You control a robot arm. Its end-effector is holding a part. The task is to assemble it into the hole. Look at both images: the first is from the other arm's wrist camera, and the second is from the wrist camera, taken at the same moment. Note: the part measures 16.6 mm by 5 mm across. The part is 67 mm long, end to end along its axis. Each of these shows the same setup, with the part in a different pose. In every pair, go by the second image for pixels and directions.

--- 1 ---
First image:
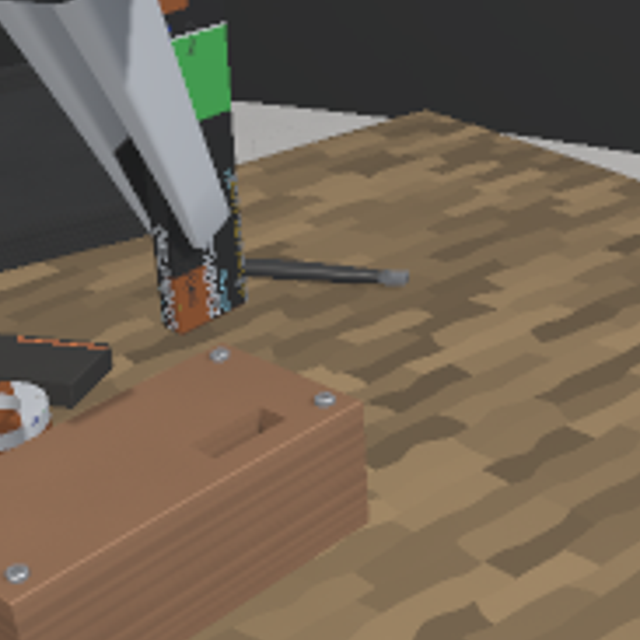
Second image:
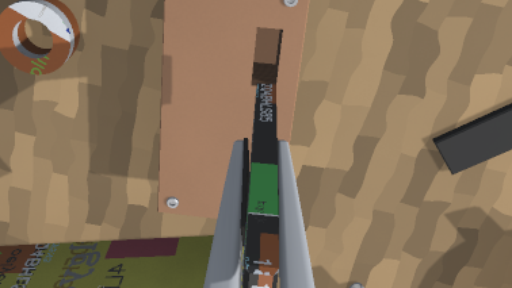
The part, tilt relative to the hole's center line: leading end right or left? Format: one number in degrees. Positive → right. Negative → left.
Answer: 0
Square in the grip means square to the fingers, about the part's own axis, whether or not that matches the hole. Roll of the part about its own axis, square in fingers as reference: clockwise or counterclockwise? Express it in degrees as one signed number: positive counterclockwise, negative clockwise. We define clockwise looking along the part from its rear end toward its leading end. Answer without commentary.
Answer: -6
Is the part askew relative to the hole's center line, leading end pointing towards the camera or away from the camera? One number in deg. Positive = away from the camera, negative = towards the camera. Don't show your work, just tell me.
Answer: -1
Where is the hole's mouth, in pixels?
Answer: [266, 58]
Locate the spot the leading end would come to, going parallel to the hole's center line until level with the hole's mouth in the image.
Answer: [265, 72]
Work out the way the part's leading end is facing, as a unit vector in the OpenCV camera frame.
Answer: [0.10, -0.39, 0.91]

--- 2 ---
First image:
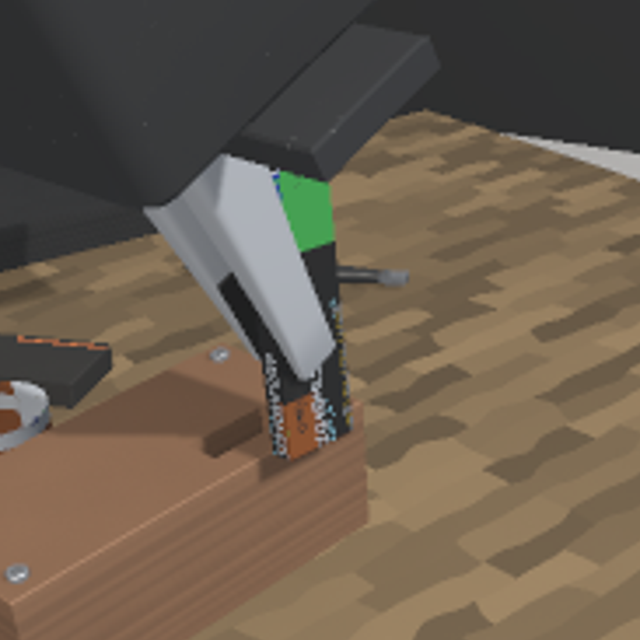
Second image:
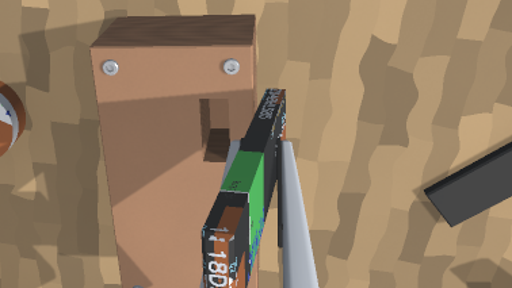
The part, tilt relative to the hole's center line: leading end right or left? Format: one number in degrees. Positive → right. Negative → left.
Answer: +8
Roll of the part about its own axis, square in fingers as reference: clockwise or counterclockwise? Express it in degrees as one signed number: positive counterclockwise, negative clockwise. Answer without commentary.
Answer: 0
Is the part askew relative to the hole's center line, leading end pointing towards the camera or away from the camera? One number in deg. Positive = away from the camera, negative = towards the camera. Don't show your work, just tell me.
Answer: +3
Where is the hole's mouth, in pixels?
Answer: [215, 131]
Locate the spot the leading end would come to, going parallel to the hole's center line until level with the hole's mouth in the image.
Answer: [276, 115]
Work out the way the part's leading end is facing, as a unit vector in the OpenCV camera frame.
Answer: [0.24, -0.30, 0.92]

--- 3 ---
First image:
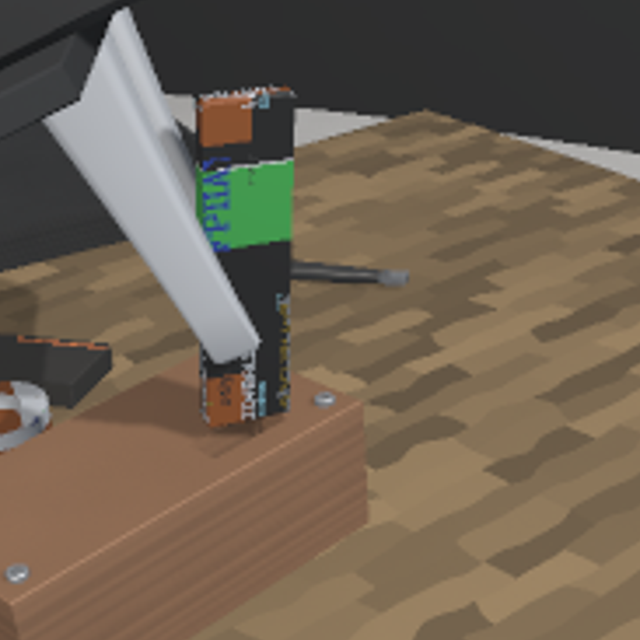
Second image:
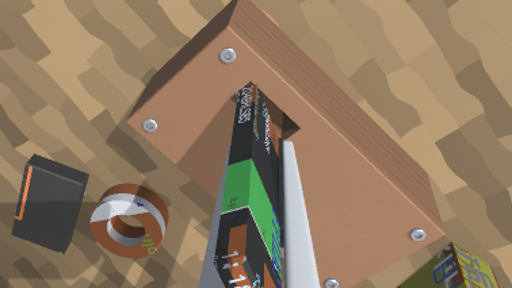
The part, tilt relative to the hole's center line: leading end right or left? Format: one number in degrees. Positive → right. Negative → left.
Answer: -3
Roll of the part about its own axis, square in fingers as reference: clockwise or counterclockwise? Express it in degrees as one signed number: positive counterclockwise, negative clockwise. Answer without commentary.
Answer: +19
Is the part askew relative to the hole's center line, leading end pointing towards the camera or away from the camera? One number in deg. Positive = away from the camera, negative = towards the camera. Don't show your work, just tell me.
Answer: +5
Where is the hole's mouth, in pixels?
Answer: [265, 113]
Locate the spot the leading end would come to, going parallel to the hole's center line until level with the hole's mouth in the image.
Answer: [259, 107]
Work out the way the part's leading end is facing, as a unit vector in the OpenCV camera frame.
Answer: [0.10, -0.37, 0.92]

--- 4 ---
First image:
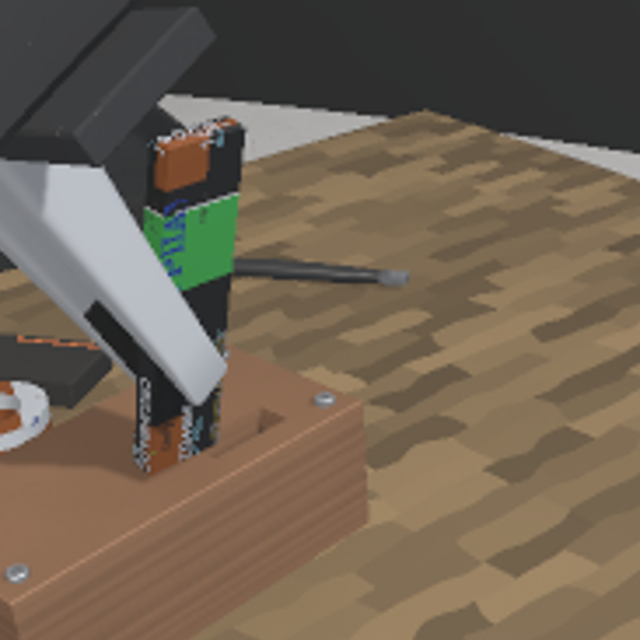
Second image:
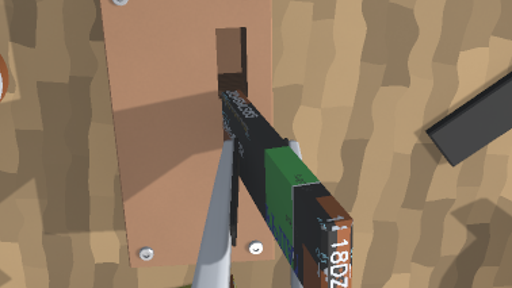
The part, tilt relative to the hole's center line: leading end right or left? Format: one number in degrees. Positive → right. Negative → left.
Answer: -11
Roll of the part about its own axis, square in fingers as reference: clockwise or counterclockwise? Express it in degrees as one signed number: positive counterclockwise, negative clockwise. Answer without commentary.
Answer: +1
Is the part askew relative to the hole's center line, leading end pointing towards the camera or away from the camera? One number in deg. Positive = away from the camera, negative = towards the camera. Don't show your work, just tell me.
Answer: +2
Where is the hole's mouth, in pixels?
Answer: [232, 63]
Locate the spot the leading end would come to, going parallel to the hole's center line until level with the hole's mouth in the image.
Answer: [230, 117]
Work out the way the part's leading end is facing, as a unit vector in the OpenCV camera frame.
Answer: [-0.21, -0.26, 0.94]

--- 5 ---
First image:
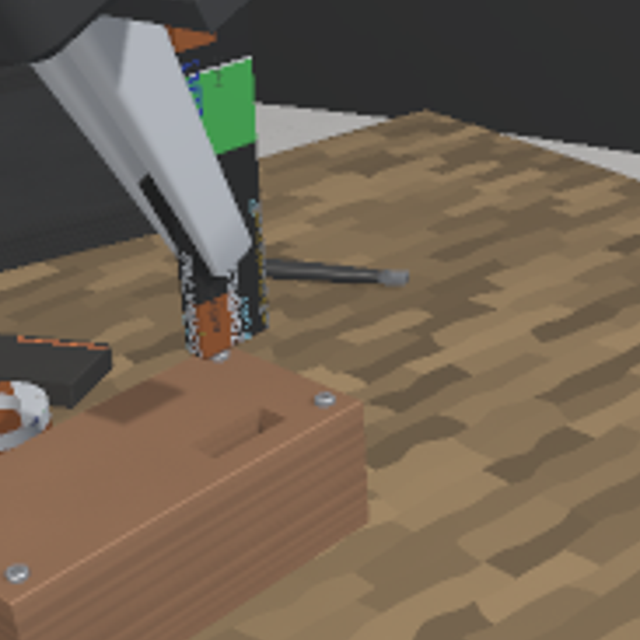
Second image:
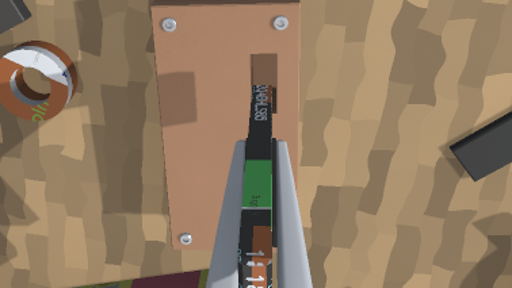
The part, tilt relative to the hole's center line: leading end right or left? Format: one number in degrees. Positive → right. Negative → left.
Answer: 0
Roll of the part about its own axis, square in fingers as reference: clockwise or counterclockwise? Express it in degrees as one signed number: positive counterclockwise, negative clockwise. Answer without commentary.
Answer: 0
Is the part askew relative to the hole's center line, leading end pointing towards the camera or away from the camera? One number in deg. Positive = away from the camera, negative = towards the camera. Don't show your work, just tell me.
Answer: 0
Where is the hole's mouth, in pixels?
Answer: [263, 84]
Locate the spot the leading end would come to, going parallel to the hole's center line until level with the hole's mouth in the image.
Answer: [263, 84]
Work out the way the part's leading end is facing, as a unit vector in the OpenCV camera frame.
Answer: [0.10, -0.37, 0.92]

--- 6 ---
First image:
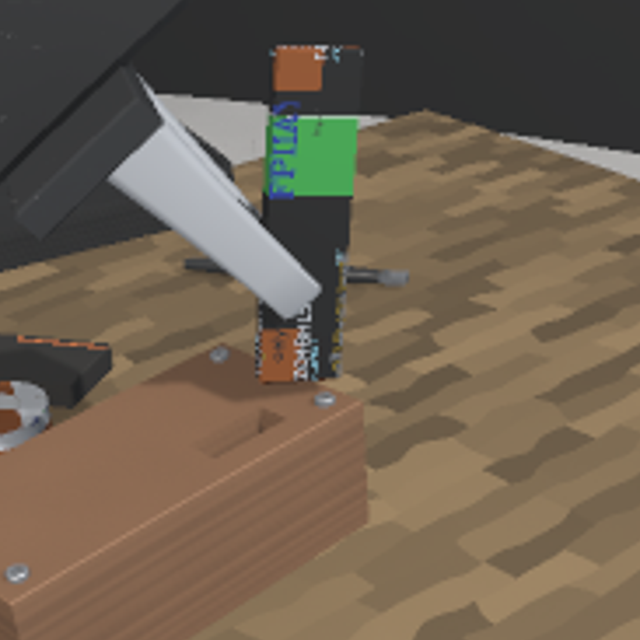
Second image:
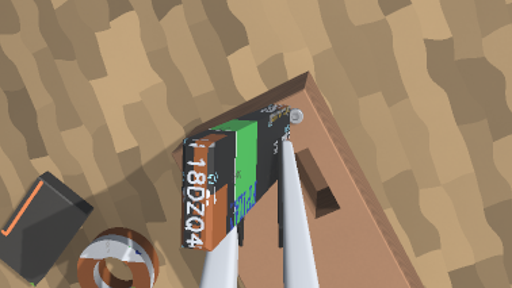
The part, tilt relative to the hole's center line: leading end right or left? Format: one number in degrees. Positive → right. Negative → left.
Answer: +7
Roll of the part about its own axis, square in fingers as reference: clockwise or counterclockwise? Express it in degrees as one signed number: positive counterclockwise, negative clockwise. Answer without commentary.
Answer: -2
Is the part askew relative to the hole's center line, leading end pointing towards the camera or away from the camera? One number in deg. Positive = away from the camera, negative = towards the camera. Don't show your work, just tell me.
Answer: +7
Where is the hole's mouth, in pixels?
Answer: [311, 183]
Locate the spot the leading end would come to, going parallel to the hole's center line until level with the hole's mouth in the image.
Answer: [282, 130]
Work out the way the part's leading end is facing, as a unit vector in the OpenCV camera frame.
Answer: [0.31, -0.03, 0.95]
